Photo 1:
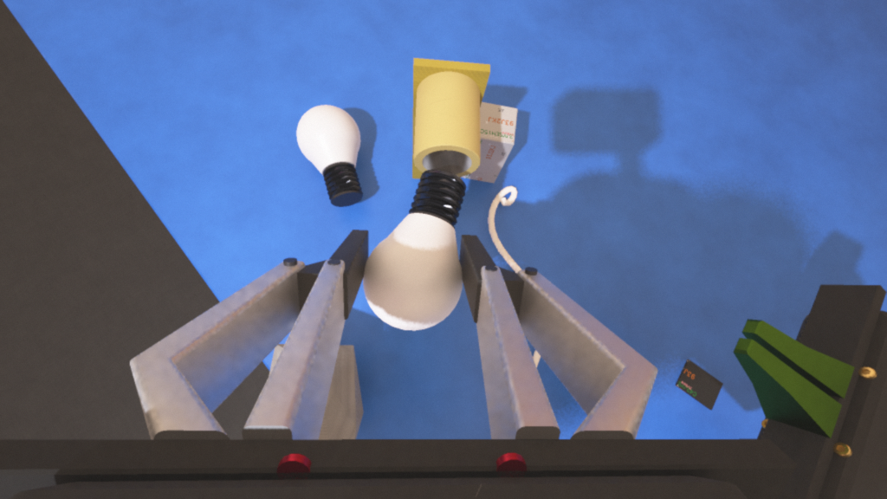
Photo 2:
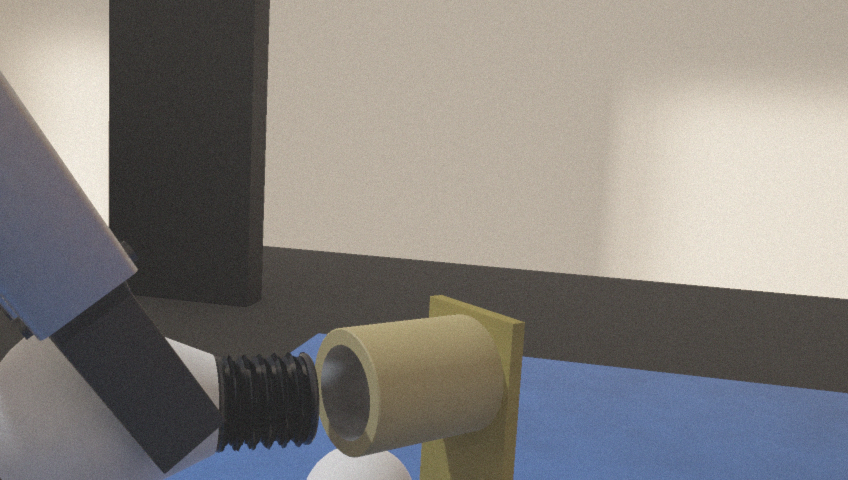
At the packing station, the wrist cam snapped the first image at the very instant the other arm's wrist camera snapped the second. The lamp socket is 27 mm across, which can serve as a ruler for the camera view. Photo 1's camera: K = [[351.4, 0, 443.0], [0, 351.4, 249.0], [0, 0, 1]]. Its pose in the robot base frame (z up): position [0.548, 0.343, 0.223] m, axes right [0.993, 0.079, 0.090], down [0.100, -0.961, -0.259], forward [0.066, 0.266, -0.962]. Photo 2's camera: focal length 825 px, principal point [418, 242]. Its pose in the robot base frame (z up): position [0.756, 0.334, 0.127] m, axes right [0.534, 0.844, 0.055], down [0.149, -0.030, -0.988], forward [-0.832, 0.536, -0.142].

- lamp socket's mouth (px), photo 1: [446, 163]
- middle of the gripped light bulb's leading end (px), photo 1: [444, 181]
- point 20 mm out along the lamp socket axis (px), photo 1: [446, 197]
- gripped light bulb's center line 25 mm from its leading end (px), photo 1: [431, 223]
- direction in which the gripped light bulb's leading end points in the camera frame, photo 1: [0.27, -0.92, 0.28]
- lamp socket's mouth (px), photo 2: [344, 392]
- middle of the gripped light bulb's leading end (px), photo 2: [308, 398]
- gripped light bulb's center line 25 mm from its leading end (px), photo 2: [216, 403]
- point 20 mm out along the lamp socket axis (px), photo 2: [279, 403]
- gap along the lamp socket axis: 10.6 mm
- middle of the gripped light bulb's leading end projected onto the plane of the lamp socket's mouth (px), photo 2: [341, 392]
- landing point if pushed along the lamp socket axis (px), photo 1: [444, 163]
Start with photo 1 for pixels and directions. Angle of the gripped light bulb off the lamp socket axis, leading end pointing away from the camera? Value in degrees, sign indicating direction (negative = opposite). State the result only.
+2
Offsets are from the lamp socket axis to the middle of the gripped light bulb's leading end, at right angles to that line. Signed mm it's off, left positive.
1.3 mm
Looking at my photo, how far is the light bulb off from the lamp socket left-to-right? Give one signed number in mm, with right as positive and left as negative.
-1.3 mm
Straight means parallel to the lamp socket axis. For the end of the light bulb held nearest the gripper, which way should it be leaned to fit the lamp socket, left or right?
right
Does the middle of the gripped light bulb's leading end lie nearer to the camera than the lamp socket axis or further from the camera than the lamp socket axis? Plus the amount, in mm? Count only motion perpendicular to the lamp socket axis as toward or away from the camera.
further, 0.3 mm
